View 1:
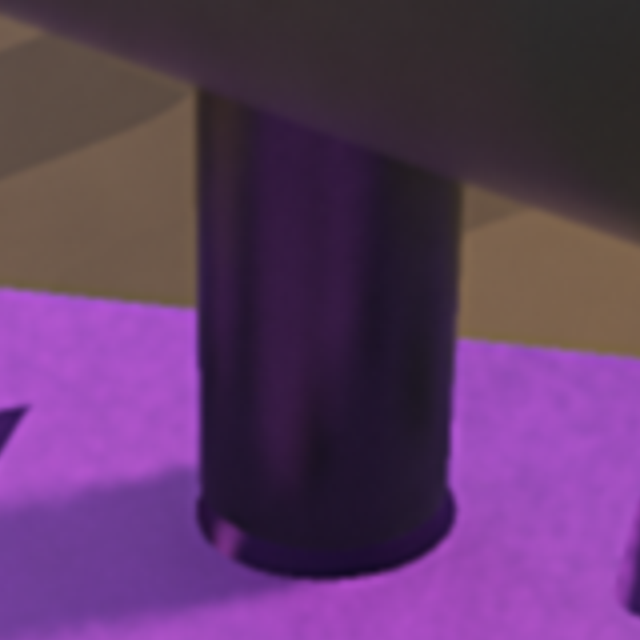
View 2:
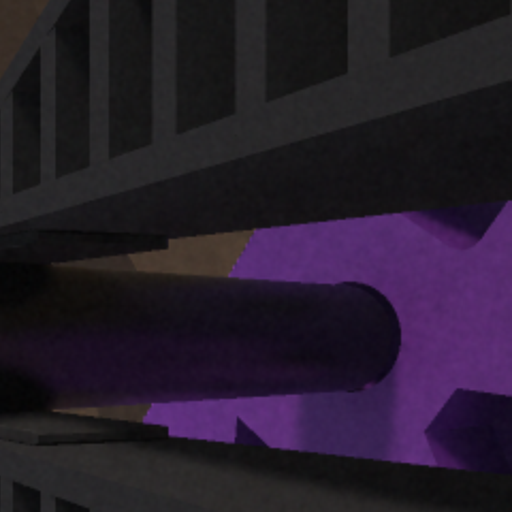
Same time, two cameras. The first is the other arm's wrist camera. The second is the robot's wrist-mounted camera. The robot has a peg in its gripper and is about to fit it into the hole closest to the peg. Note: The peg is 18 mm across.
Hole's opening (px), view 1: [326, 508]
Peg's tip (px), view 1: [323, 475]
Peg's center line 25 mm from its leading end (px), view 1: [330, 163]
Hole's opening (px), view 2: [348, 336]
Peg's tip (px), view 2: [339, 338]
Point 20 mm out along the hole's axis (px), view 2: [279, 336]
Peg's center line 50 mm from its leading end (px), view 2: [159, 337]
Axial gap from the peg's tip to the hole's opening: 3 mm
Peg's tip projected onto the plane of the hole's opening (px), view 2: [349, 338]
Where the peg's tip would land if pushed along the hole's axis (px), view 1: [324, 510]
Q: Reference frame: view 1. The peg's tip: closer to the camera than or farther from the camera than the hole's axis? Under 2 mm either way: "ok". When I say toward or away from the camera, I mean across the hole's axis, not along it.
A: ok
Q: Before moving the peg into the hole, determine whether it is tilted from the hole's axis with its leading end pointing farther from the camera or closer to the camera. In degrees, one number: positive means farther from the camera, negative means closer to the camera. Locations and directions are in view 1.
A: 3
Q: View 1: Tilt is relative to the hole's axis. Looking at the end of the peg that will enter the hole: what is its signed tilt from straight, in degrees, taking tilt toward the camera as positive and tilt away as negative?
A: -3°
